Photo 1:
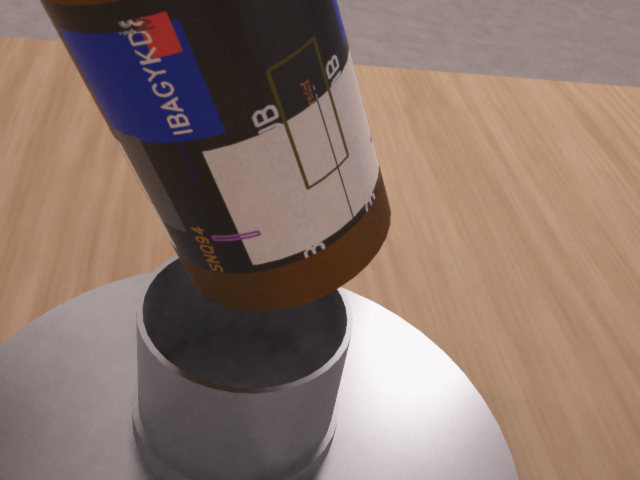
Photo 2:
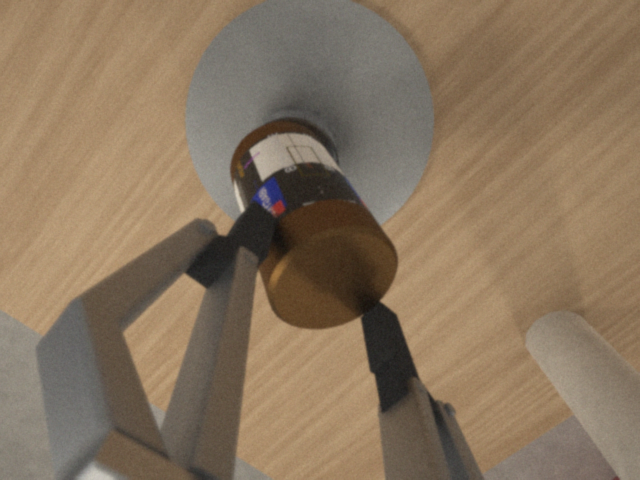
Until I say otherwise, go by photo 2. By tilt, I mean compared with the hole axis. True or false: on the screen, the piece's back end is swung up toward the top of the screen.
False
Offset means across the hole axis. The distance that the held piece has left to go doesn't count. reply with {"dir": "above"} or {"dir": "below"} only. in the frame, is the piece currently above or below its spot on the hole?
{"dir": "above"}
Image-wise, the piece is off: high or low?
High
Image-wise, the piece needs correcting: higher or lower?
Lower
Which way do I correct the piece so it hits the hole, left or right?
right
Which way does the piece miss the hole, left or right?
left
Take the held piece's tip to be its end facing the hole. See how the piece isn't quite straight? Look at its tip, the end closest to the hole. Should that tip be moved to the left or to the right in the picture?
Right
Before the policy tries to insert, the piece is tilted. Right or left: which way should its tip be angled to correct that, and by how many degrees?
Right, 17 degrees
